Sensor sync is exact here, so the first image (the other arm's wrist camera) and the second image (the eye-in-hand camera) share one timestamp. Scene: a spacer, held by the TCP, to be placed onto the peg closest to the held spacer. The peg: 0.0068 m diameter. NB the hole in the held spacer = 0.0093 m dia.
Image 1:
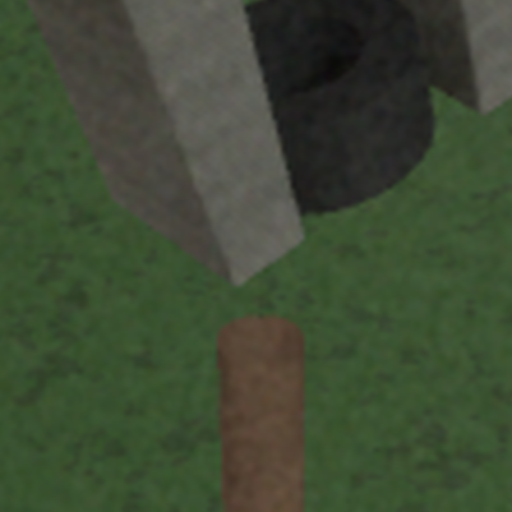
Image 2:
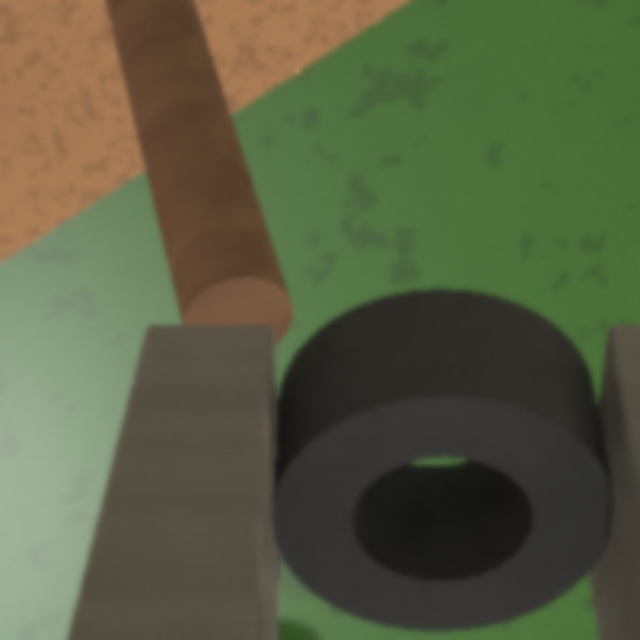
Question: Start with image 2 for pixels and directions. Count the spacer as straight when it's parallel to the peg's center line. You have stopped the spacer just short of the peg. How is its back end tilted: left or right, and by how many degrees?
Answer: Left, 13°

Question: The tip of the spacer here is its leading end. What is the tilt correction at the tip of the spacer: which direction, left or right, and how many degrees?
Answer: Left, 13°

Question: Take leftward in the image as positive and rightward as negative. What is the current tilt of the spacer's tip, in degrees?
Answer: -13°

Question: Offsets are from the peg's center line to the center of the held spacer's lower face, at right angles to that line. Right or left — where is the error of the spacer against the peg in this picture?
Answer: Right

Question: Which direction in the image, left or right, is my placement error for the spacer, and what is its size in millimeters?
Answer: Right, 9 mm

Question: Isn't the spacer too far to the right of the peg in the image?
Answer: Yes

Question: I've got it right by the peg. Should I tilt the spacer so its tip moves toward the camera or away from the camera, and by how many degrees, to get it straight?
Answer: Tip toward the camera, 4°

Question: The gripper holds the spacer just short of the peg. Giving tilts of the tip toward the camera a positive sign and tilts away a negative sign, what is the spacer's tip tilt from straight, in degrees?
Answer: -4°

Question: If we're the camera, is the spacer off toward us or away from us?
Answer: toward us
